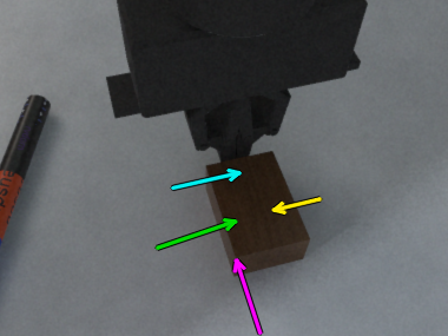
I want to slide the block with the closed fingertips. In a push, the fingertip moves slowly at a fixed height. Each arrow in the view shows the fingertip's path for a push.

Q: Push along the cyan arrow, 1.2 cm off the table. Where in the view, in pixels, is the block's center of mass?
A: (253, 211)

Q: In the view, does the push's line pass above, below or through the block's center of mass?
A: Above it

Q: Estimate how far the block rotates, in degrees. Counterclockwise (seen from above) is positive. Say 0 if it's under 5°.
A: -46
